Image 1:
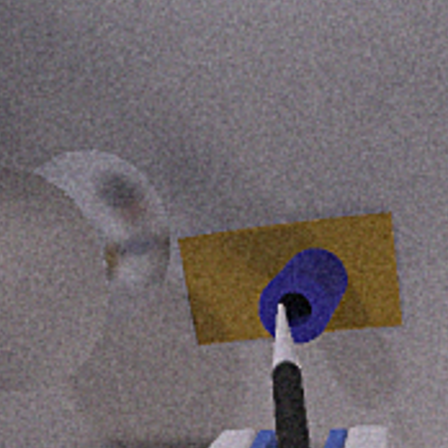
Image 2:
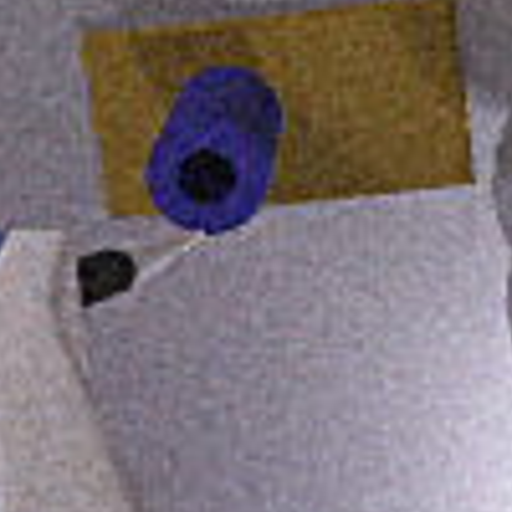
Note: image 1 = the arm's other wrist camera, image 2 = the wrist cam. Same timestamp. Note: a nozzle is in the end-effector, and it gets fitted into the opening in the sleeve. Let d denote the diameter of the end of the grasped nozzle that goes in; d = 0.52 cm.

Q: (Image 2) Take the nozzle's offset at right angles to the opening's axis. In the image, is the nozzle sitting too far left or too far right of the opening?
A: Right

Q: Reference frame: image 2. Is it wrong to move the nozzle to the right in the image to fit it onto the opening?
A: Yes

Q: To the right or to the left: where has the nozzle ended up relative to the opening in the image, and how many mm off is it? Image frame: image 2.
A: To the right, 1.7 mm

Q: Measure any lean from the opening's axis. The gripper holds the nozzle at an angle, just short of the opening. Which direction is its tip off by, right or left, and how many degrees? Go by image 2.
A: Right, 17 degrees

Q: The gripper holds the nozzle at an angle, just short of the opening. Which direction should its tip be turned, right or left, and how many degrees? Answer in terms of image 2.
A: Left, 17 degrees

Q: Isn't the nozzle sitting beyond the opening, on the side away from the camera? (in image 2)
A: Yes

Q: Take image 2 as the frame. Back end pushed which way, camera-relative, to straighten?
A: Away from the camera.

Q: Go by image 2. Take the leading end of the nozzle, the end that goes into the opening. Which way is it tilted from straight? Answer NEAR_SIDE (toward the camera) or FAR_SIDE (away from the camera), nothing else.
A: FAR_SIDE
